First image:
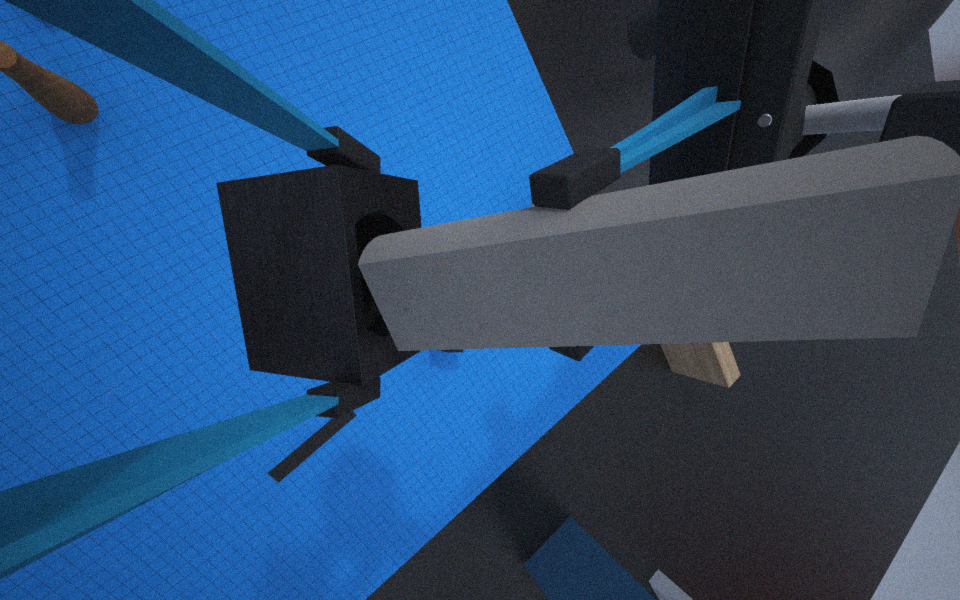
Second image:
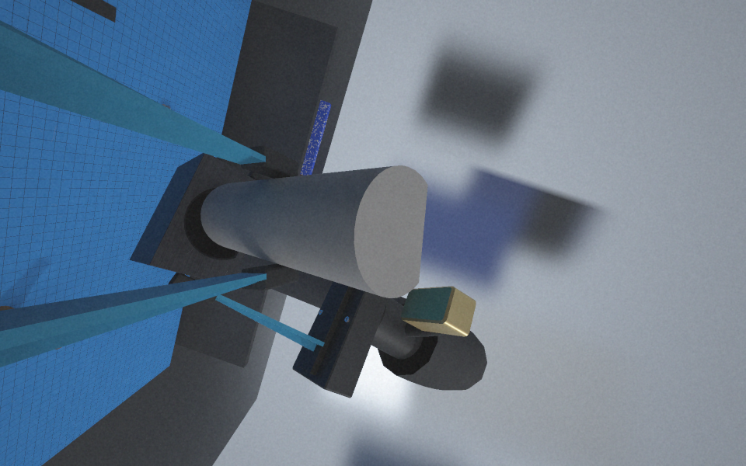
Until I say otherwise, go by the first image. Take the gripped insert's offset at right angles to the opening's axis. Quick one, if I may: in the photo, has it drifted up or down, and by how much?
Down, 6.6 mm
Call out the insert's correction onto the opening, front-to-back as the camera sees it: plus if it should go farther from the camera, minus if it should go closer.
+1.8 mm
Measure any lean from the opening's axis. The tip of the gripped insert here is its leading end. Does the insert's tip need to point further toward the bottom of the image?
No
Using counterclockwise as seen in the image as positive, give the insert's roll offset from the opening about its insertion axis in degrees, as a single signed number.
20
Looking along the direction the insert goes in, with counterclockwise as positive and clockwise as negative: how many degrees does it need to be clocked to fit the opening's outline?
-20°
